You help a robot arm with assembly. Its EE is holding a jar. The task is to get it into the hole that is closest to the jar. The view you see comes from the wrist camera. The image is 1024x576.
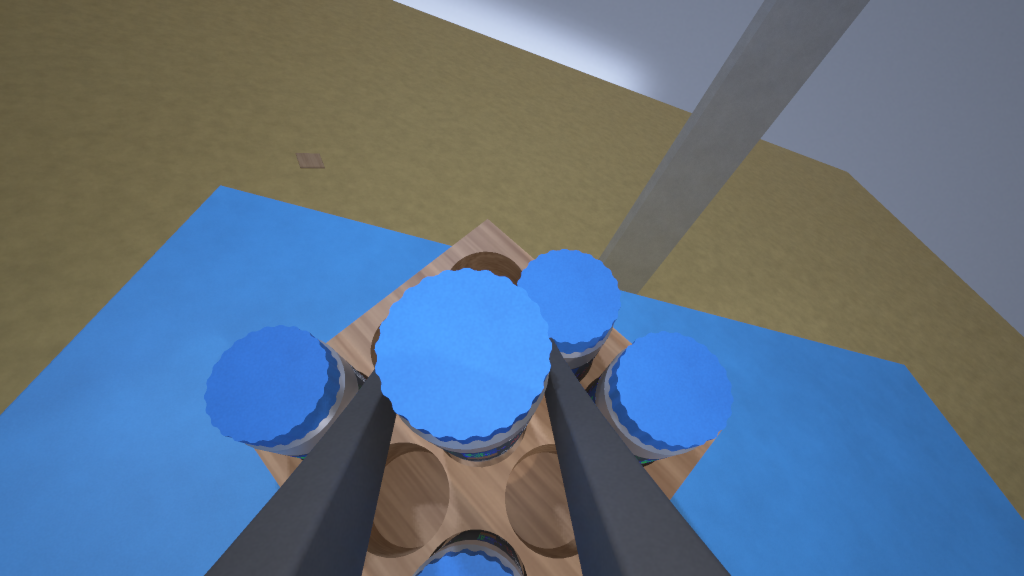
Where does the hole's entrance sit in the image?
(480, 415)

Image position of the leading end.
(479, 411)

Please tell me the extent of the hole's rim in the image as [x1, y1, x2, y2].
[432, 370, 527, 466]

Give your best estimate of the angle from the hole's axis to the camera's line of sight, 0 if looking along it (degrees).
10°

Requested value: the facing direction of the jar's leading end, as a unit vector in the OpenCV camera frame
[-0.04, 0.41, 0.91]

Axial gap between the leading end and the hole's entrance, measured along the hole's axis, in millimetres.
Can't tell exactly when looking along the axis: about 8 to 30 mm. A look from the side would settle it.

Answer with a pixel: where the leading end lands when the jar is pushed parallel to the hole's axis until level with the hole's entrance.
(480, 415)

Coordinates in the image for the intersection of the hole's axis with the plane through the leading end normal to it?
(479, 411)

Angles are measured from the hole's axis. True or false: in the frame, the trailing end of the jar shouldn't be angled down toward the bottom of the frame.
True

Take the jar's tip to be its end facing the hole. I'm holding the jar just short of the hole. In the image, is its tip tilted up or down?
Up

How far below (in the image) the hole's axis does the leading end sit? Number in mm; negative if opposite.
0.0

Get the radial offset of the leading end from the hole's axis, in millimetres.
0.0 mm
